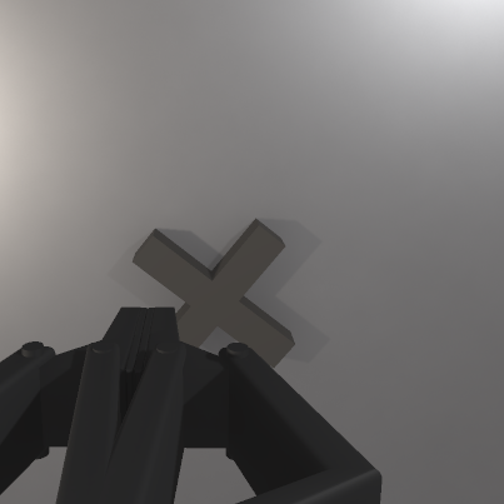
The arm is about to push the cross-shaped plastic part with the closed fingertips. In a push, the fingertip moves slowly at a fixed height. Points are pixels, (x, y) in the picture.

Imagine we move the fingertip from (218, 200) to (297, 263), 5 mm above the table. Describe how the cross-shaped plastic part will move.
It slides, and turns clockwise by about 40° (seen from above).

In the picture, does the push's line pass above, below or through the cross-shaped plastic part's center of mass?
Above it

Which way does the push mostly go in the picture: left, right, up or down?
right
